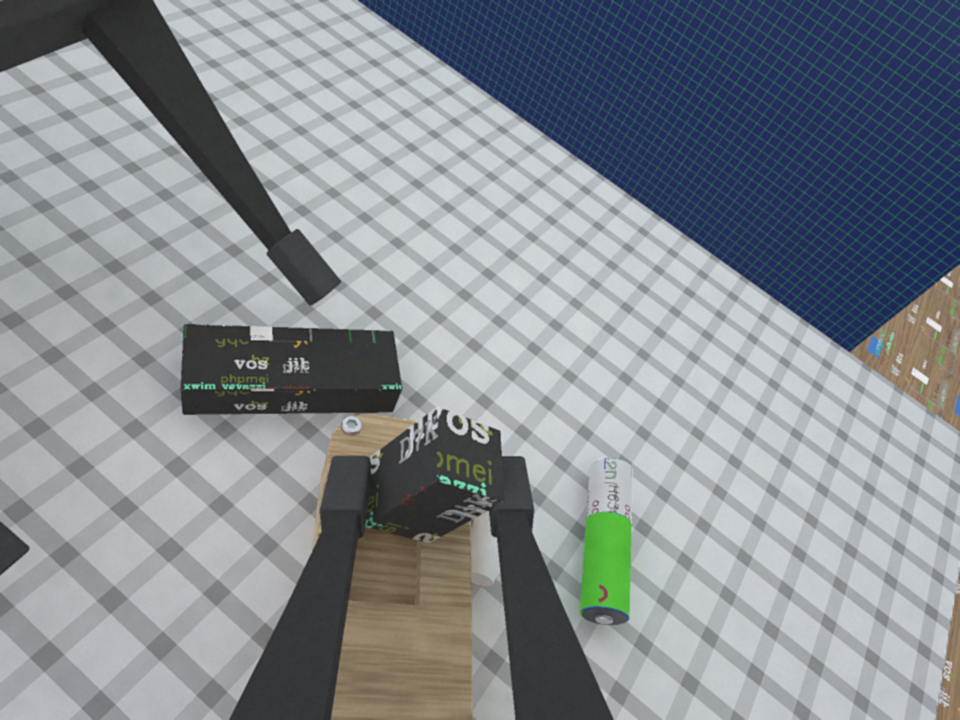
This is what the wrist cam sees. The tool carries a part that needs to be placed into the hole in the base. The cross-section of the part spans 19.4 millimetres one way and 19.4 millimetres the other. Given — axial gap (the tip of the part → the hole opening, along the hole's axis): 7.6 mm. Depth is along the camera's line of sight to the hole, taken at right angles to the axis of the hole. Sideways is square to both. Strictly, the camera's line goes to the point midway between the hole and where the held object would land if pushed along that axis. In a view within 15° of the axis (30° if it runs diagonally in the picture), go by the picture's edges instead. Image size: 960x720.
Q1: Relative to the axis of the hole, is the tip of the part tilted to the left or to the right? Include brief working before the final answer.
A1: Tip at (398, 500)
30 mm back along its center line: (468, 455)
If it were straight, that would be at (426, 446)
The difference has a component of 42.0 px to the right
At about 4.32 px/mm, that's 42.0 / 4.32 = 9.7 mm
Its top leans asin(9.7 / 30) = 19° that way, so its tip points to the left
Answer: Left
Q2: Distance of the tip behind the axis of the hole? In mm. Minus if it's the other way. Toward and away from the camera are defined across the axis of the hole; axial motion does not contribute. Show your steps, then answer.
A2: Tip at (398, 500), hole at (382, 563)
Gap along the axis ≈ 7.6 mm
Pushed straight in, it lands at (393, 511)
Its miss has a component of 50.2 px away from the viewer
Scale that way ≈ 3.6 px/mm
Offset = 50.2 / 3.6 = 13.9 mm
Answer: 13.9
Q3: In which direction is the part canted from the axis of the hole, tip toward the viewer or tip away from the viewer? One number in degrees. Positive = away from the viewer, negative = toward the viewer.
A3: -9
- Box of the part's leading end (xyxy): [364, 457, 429, 543]
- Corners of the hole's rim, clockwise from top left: (347, 522), (421, 529), (419, 605), (339, 599)
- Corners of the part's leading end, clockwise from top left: (369, 457), (429, 476), (428, 543), (364, 527)
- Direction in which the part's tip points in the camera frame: [-0.62, 0.47, 0.63]
